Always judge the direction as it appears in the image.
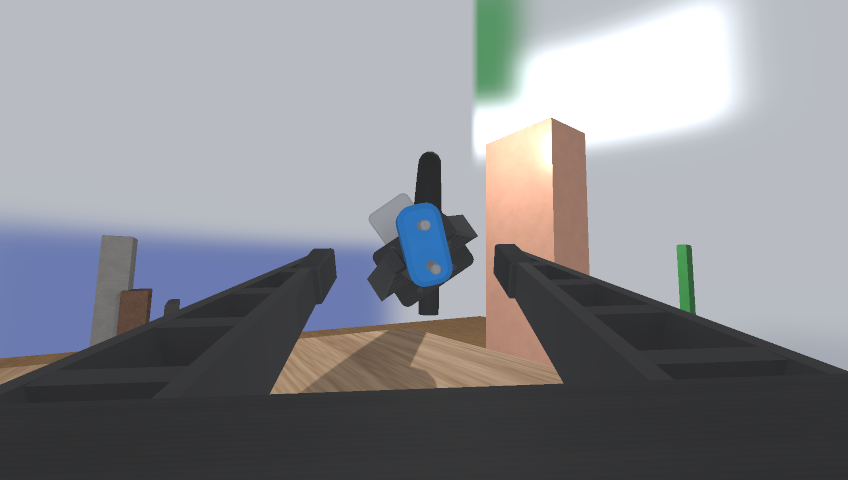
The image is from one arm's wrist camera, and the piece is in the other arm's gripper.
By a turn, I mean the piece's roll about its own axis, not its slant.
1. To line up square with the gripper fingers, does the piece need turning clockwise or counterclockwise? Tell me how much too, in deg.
Counterclockwise, 20°
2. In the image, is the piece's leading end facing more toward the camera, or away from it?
Toward
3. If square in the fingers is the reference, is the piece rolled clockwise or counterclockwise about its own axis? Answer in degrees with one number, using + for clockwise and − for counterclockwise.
+20
